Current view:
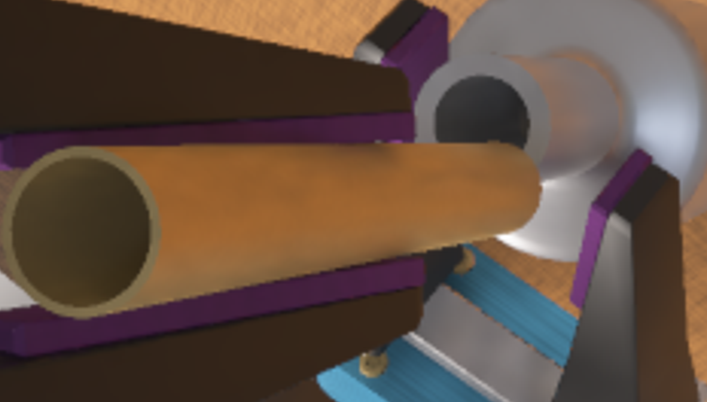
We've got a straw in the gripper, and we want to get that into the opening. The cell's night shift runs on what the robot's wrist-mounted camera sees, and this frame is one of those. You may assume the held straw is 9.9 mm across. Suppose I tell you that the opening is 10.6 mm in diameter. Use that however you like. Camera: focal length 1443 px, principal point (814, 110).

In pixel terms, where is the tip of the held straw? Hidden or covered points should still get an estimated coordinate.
(496, 188)

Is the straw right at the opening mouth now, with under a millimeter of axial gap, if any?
Yes

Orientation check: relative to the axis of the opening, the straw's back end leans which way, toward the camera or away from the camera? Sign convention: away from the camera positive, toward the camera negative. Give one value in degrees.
+1

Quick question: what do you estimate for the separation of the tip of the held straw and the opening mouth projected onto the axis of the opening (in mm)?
0.4 mm

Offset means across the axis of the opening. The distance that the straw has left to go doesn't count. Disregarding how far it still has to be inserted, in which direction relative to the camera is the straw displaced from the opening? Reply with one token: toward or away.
toward

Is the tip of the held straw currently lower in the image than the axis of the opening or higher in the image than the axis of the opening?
Lower

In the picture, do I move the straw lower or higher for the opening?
Move it higher in the picture.

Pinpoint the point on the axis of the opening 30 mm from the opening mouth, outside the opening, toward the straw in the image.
(366, 134)

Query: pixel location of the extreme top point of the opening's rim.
(473, 75)

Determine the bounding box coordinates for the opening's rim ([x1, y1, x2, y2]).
[433, 75, 529, 173]

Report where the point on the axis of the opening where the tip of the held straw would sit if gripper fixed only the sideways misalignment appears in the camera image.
(480, 124)

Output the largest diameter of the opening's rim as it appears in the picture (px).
99 px

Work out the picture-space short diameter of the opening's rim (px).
95 px

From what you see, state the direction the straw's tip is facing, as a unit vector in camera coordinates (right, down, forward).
[0.12, 0.02, 0.99]

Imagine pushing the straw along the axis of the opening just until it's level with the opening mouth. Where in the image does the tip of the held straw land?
(497, 188)

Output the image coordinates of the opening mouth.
(481, 124)

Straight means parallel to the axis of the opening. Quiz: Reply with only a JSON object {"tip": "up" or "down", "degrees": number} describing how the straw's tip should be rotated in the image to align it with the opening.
{"tip": "up", "degrees": 2}

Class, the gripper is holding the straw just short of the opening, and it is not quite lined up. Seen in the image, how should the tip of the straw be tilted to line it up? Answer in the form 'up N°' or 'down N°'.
up 2°

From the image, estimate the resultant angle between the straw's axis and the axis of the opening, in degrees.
3°
